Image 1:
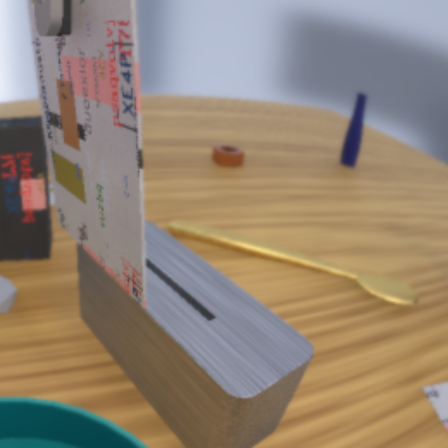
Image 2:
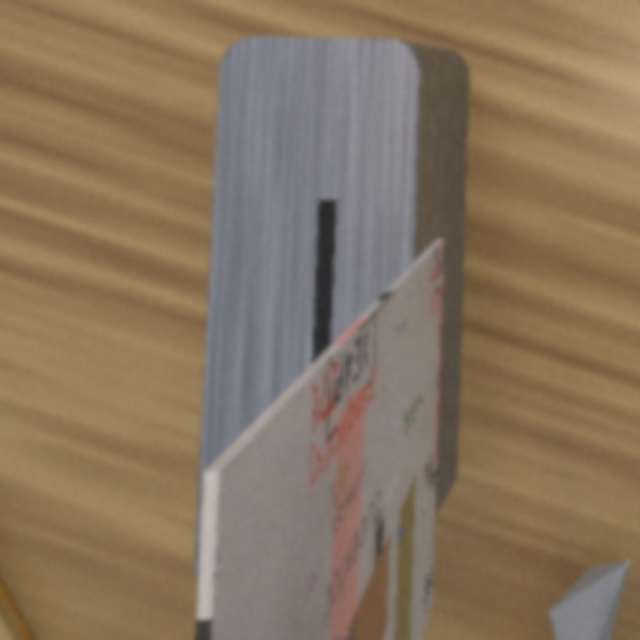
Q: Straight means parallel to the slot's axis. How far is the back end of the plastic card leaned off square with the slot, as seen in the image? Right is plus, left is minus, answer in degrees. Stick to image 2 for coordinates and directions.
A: 5.5°
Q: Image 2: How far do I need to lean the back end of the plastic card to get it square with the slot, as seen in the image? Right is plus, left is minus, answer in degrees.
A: -5.5°
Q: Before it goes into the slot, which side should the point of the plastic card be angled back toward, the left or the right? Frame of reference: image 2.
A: It should be angled back toward the right.
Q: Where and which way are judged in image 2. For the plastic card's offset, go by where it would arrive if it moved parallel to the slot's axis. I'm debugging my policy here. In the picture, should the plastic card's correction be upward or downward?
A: Upward
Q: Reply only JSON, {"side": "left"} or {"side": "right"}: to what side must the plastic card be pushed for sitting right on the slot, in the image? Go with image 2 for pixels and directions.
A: {"side": "left"}
